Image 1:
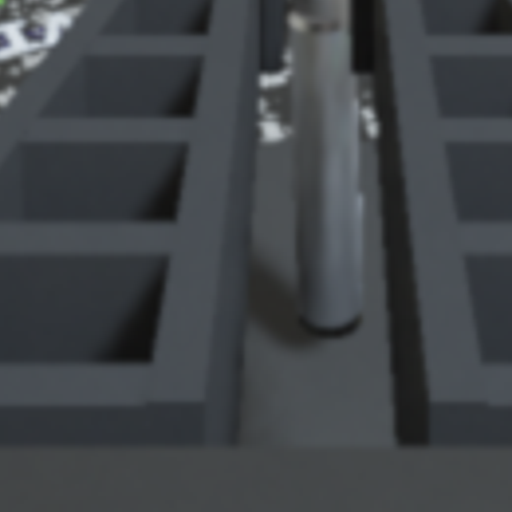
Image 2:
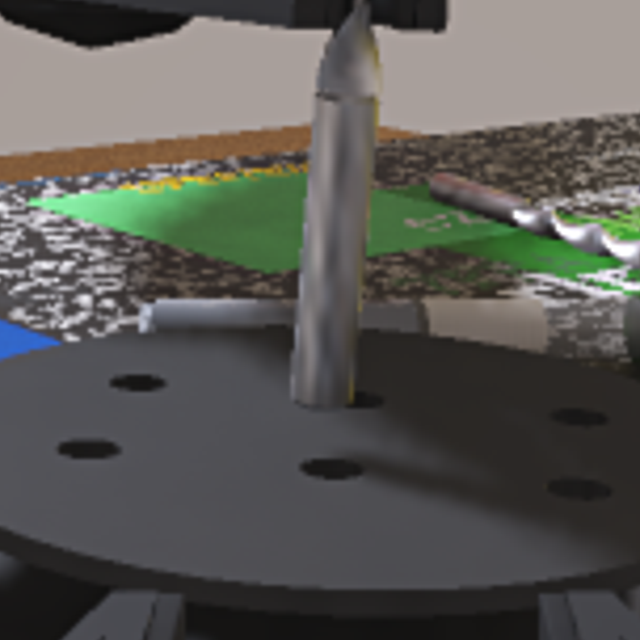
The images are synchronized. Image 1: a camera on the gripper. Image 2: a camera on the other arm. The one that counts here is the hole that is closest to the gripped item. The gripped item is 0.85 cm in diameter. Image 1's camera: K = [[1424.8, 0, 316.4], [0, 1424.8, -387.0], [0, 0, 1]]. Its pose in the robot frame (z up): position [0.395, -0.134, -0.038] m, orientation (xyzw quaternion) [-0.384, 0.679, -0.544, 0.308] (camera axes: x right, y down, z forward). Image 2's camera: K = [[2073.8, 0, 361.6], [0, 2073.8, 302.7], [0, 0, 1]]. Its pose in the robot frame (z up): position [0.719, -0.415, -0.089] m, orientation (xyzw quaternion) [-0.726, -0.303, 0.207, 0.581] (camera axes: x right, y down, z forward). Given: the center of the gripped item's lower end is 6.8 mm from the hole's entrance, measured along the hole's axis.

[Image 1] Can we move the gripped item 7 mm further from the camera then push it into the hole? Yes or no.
No. Tilt the gripped item's top 2° nearer to the camera, pivoting on its lower end. Then make that move, and push it straight in.
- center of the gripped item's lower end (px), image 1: (329, 310)
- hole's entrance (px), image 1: (330, 317)
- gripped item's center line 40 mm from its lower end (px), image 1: (322, 30)
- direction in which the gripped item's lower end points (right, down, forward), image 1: [0.03, 0.98, 0.18]
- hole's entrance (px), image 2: (331, 468)
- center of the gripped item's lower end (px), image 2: (321, 403)
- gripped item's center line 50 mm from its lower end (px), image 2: (352, 34)
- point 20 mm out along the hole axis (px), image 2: (339, 322)
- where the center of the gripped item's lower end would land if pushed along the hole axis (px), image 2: (318, 451)
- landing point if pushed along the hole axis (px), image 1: (329, 355)
